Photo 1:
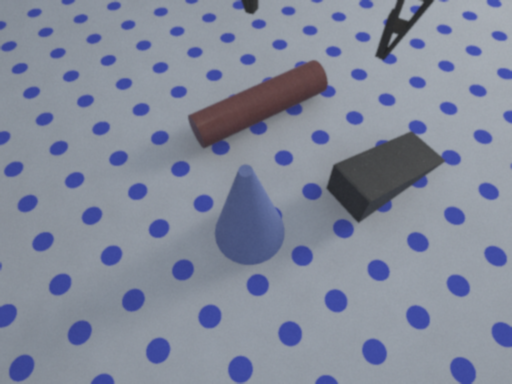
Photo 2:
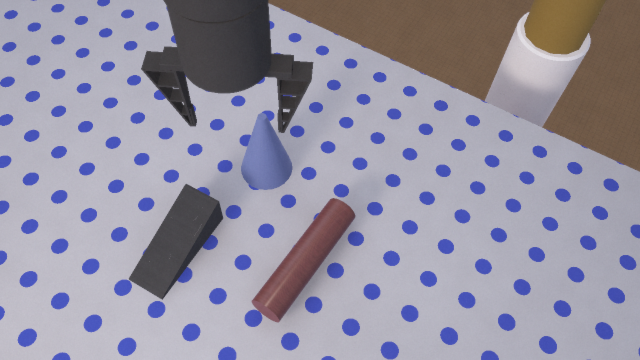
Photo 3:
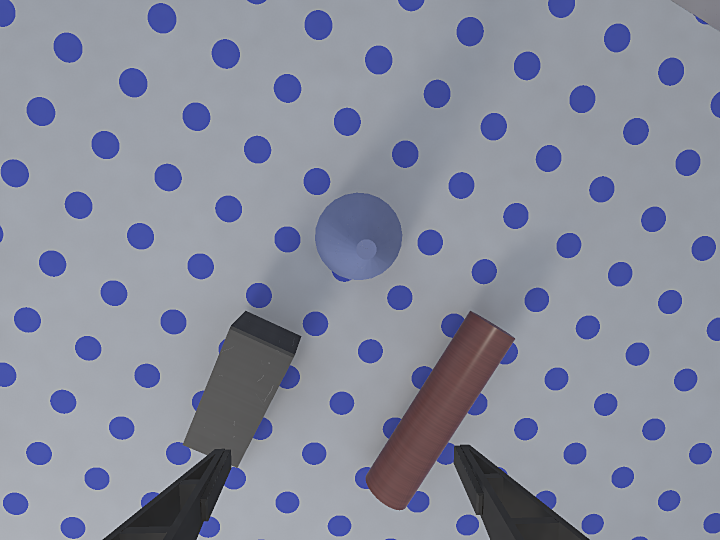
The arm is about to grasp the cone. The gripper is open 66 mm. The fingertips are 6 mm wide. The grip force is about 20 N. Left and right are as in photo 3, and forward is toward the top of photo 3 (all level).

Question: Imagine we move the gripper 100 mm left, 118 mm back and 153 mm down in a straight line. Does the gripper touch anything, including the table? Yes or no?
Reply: Yes
